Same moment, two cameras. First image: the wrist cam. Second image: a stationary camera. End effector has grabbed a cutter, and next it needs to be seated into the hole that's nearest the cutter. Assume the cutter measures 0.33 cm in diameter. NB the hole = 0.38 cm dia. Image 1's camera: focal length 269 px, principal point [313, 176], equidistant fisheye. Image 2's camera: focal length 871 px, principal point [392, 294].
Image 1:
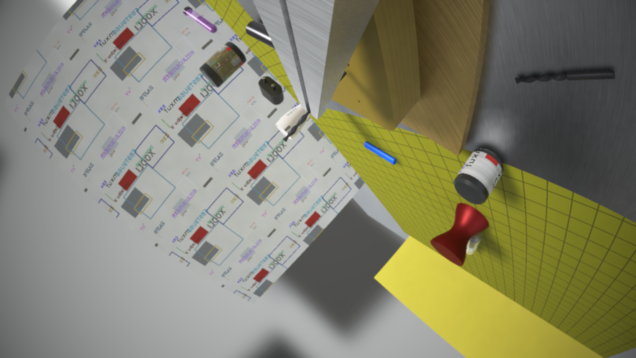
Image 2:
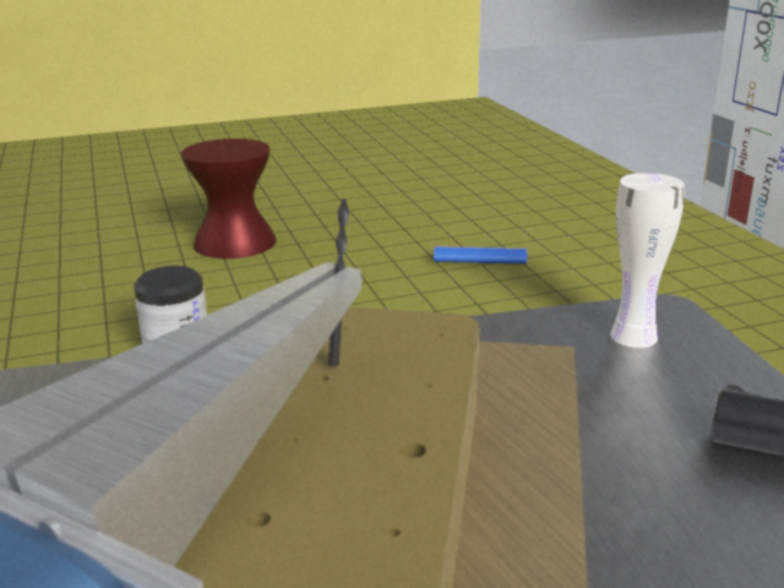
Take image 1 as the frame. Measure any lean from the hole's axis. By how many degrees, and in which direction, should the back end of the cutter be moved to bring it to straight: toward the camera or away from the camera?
10°, toward the camera
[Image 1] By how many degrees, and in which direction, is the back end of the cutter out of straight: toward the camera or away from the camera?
10°, away from the camera
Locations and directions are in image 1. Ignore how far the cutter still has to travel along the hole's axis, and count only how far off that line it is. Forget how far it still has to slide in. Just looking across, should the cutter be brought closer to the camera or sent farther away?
closer
